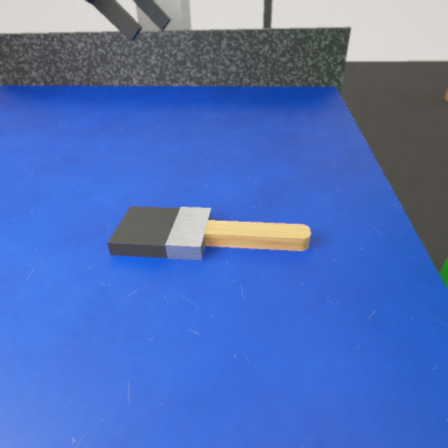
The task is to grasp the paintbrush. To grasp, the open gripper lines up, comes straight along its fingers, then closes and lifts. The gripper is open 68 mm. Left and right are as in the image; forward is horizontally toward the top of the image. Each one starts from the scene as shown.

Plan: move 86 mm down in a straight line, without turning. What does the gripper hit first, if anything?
Nothing

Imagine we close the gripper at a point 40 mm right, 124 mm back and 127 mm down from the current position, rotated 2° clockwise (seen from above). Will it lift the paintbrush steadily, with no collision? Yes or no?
Yes

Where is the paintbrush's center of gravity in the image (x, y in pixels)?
[194, 232]
